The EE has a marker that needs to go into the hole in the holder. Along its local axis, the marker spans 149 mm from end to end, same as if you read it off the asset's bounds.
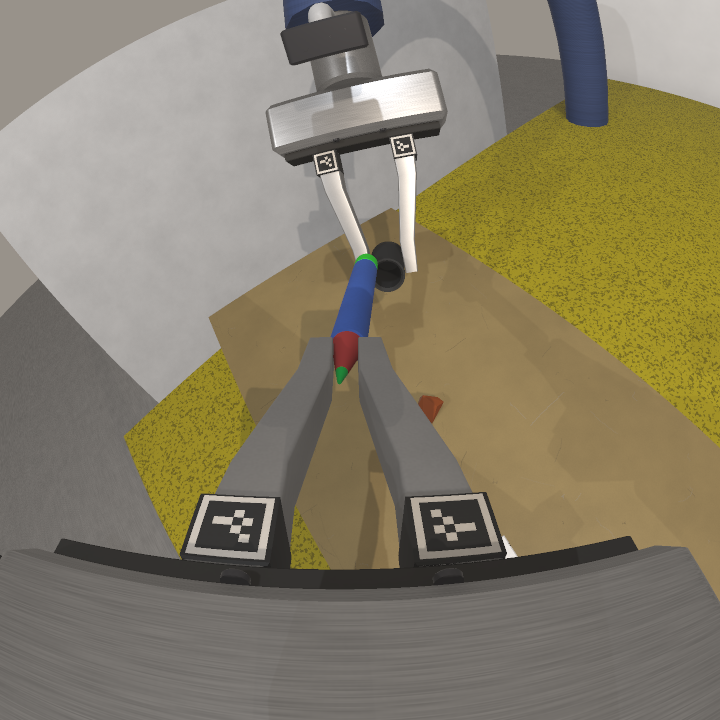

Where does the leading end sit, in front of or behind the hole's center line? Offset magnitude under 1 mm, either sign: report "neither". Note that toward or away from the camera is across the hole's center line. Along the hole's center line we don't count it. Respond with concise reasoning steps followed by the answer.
Leading end at (366, 264), hole at (387, 275)
Gap along the axis ≈ 1.5 mm
Pushed straight in, it lands at (366, 263)
Its miss has a component of 8.8 px toward the viewer
Scale that way ≈ 1.42 px/mm
Offset = 8.8 / 1.42 = 6.2 mm
=> In front
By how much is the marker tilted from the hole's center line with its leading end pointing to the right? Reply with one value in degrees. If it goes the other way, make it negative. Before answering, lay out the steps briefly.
Leading end at (366, 264)
50 mm back along its center line: (360, 288)
If it were straight, that would be at (360, 288)
The difference has a component of 0.2 px to the right
At about 1.81 px/mm, that's 0.2 / 1.81 = 0.1 mm
Its back end leans asin(0.1 / 50) = 0° that way
=> 0
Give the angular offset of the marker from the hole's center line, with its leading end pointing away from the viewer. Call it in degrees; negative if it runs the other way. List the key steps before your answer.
If it were straight, the marker would be seen about 16° from end-on
It's seen about 16° from end-on
Its back end leans 16 - 16 = 0°
=> 0
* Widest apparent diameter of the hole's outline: 28 px
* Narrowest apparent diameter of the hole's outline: 26 px
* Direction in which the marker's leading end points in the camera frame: [0.08, -0.48, 0.87]
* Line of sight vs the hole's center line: 17 degrees
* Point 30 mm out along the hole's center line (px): (386, 290)
